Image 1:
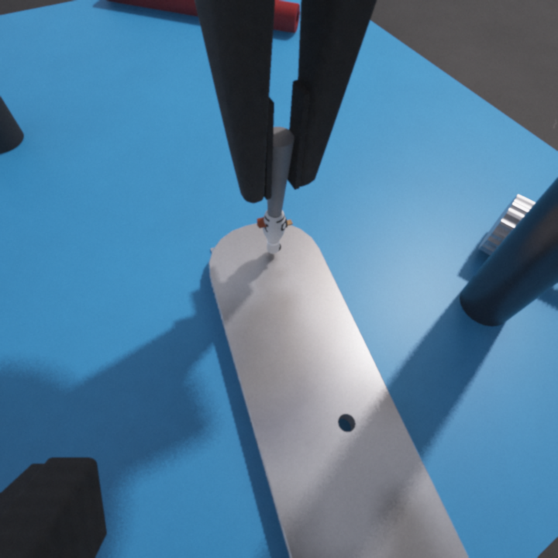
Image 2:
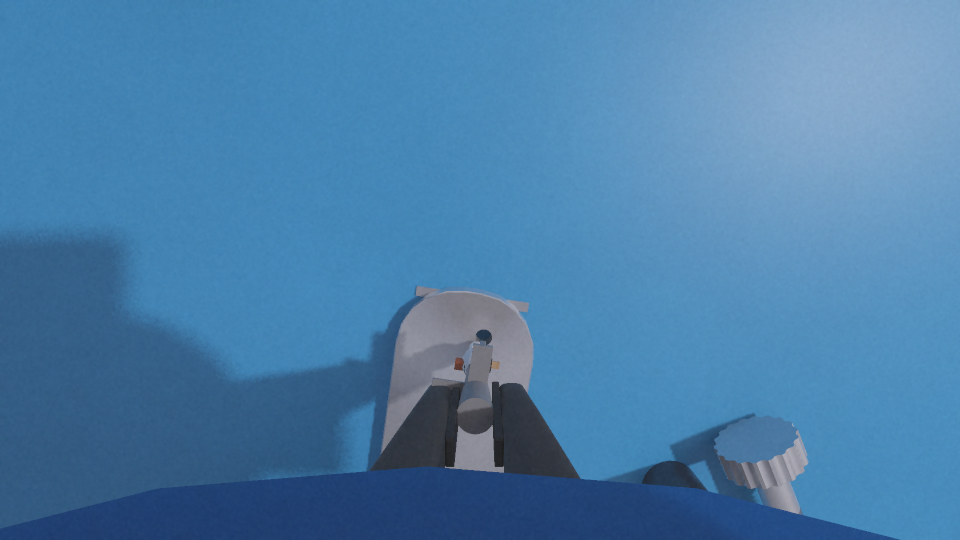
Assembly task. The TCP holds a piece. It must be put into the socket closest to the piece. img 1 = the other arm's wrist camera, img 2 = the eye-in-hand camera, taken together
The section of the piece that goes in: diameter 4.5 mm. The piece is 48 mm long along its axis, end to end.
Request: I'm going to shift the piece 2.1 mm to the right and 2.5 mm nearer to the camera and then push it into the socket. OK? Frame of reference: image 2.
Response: Yes. It's already straight, so go ahead.
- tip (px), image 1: (272, 248)
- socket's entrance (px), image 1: (274, 246)
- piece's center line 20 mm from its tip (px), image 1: (274, 211)
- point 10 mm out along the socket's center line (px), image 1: (275, 229)
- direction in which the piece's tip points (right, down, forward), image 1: [-0.04, 0.53, 0.85]
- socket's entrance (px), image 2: (483, 337)
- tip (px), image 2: (476, 348)
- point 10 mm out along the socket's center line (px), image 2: (483, 347)
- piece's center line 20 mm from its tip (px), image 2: (476, 371)
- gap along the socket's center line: 2.9 mm
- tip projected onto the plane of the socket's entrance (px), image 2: (476, 345)
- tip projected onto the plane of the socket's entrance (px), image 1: (272, 253)
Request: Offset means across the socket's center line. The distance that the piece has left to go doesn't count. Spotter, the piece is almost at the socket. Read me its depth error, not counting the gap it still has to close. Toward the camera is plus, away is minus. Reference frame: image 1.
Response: +3.2 mm
